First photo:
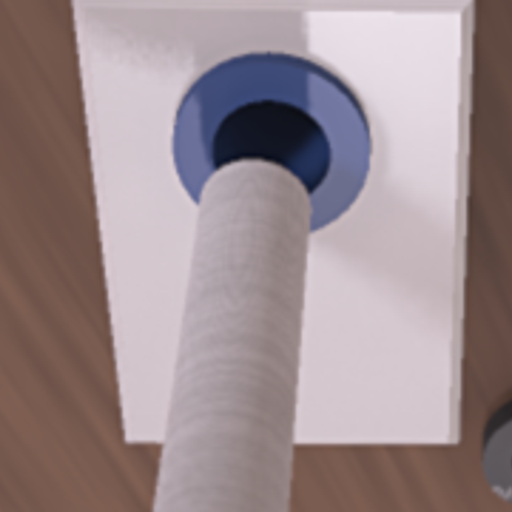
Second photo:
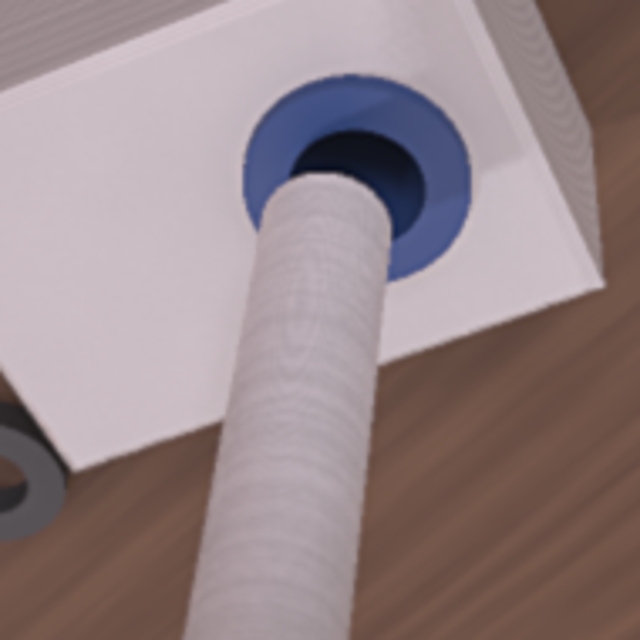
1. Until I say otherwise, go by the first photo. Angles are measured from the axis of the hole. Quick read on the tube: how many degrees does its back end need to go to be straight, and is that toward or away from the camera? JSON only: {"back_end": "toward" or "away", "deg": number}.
{"back_end": "toward", "deg": 2}
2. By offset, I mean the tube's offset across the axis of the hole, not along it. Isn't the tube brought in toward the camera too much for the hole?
No
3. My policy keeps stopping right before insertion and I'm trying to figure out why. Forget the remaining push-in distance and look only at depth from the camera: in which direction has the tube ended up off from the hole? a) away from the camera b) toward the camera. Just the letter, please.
a
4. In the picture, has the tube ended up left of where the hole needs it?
Yes
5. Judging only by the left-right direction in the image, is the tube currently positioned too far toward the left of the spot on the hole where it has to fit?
Yes
